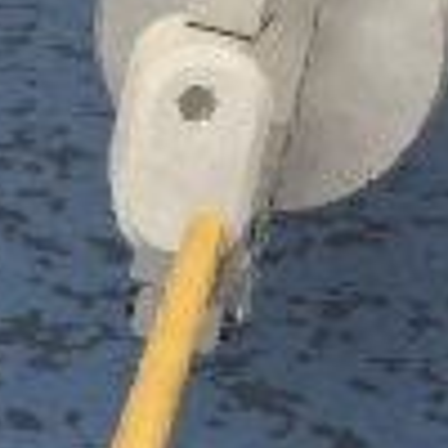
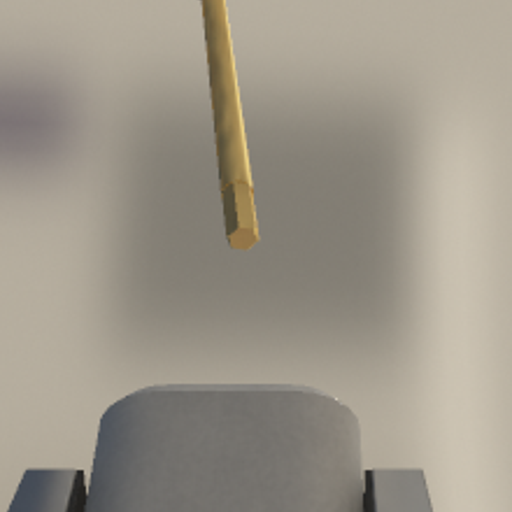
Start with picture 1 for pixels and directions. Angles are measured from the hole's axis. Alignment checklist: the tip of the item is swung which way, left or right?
right
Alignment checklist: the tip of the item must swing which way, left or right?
left
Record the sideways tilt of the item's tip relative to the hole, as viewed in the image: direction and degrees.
Right, 13°
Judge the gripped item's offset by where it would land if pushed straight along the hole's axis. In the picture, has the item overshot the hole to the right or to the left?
It has overshot to the left.
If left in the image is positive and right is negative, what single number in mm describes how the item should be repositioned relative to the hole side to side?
-3.1 mm
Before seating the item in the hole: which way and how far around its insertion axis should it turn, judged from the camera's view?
counterclockwise 12°
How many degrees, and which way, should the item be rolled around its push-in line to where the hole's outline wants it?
12° counterclockwise.
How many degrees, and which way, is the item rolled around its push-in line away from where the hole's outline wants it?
12° clockwise.
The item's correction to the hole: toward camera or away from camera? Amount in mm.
Toward camera, 6.6 mm.
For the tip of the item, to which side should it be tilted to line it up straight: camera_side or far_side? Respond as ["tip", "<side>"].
["tip", "far_side"]
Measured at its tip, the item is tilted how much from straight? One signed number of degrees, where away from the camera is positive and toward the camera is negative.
-2°
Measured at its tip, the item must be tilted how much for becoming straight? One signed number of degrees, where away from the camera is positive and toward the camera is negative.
+2°
